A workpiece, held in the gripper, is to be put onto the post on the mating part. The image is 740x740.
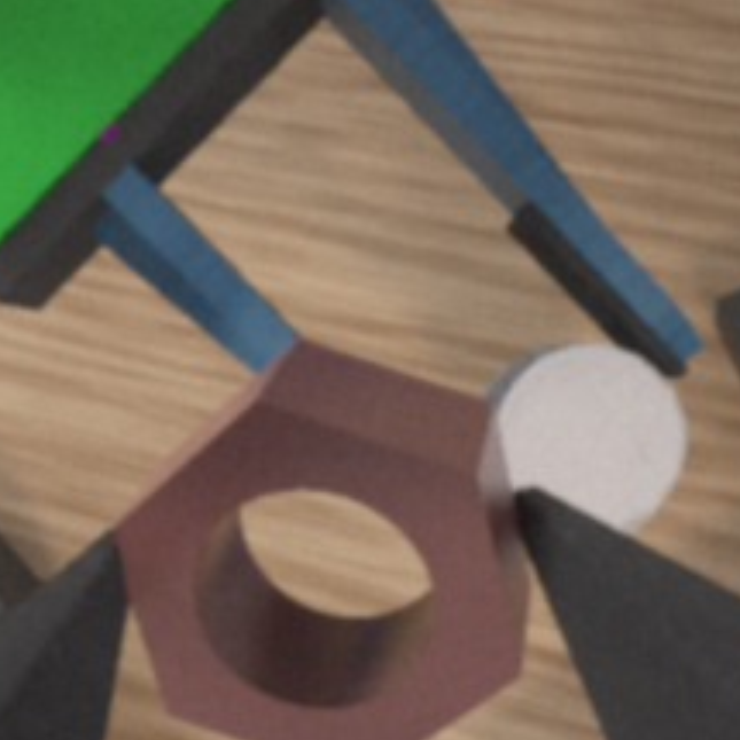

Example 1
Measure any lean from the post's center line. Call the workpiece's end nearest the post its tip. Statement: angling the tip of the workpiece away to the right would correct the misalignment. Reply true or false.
false
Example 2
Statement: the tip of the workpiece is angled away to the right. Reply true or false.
true
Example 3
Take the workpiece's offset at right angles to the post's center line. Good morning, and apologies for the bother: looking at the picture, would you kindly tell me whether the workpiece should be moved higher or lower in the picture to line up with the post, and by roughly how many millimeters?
Higher, by 9.6 mm
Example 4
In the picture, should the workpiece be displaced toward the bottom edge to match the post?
No
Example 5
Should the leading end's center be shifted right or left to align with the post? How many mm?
Right, 28.4 mm
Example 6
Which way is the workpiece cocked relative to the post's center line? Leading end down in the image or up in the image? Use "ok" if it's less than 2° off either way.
Up
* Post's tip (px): x=590, y=439
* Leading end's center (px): x=346, y=520
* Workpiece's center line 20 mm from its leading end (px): x=312, y=602
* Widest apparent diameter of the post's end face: 180 px
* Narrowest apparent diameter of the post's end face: 174 px
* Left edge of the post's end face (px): x=501, y=439
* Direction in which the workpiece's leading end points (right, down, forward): [0.21, -0.43, 0.88]
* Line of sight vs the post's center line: 5°
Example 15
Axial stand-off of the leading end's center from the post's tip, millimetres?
Can't tell exactly when looking along the axis: probably 2 to 21 mm. A look from the side would settle it.
